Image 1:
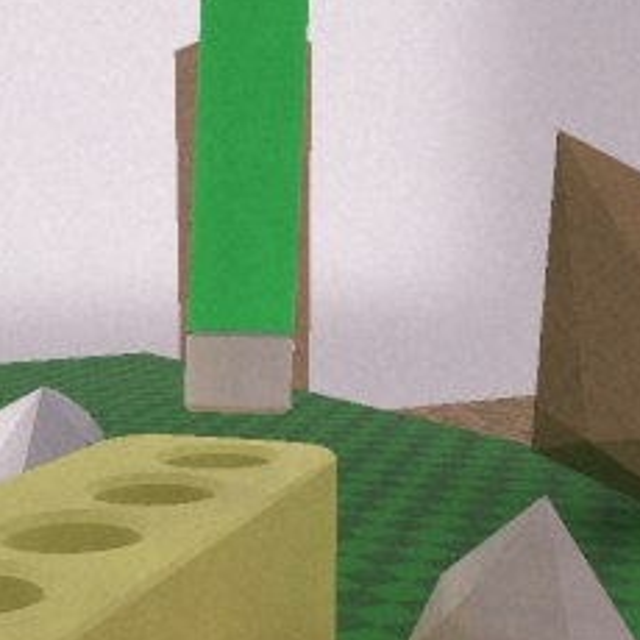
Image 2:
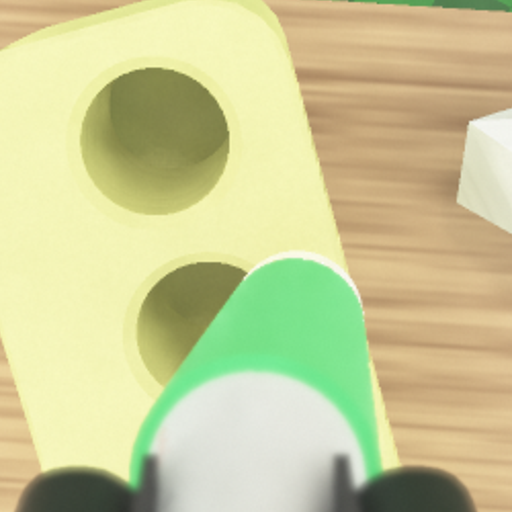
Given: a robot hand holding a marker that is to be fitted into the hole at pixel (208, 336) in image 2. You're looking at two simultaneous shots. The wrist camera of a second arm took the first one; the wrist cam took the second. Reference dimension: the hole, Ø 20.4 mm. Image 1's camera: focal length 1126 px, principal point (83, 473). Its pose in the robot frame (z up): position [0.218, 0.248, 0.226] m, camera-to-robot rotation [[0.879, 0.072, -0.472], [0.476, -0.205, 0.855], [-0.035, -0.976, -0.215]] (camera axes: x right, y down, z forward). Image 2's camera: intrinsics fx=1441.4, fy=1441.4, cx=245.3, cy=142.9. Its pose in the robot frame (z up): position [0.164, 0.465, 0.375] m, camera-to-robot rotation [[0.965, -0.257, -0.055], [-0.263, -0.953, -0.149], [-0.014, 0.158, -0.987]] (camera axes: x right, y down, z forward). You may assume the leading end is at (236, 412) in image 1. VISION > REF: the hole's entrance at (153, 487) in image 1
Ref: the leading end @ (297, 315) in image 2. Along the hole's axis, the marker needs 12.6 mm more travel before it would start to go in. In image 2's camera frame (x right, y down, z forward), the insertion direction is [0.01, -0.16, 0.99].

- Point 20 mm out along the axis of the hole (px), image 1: (151, 366)
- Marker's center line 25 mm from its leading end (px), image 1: (243, 253)
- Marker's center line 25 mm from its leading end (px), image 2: (290, 342)
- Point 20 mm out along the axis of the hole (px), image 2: (202, 383)
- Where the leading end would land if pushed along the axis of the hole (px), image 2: (295, 289)
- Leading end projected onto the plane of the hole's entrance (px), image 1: (237, 489)
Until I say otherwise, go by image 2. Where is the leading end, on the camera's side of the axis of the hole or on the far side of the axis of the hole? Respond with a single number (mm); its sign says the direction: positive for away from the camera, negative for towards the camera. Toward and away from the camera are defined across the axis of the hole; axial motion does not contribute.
-7
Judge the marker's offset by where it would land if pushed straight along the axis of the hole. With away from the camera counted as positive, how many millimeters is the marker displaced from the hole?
-7 mm
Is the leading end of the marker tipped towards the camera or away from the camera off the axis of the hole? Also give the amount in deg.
9° away
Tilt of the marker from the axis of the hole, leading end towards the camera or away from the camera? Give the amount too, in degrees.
9° away
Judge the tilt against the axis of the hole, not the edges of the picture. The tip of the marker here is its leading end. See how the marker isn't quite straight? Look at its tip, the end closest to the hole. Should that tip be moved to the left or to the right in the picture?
Left
